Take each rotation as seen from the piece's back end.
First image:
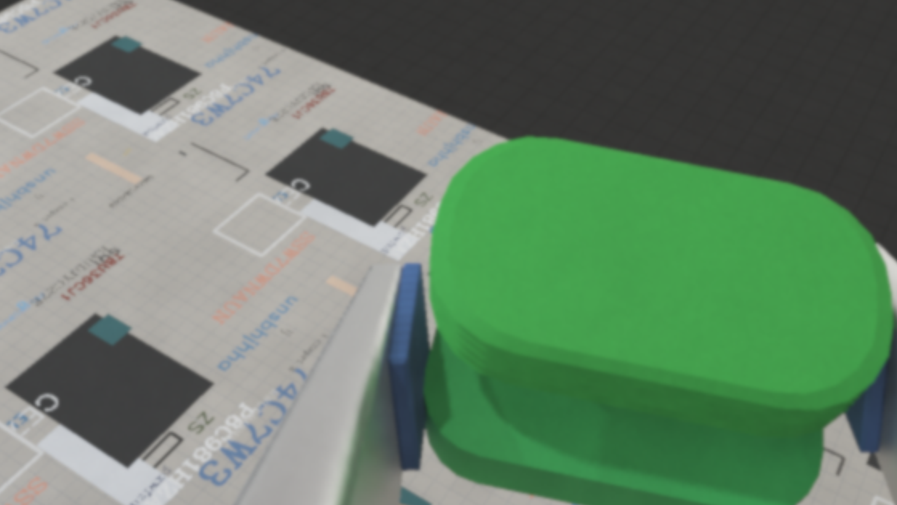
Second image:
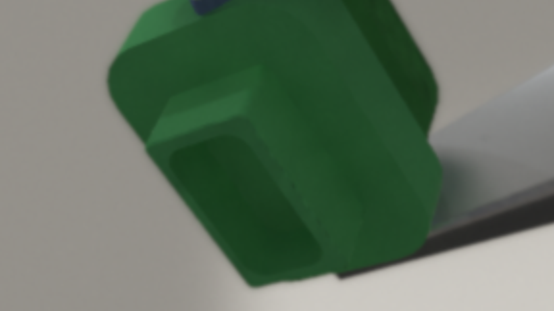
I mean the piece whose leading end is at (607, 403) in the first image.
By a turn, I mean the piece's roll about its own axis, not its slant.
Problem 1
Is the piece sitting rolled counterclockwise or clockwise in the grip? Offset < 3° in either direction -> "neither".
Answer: Clockwise
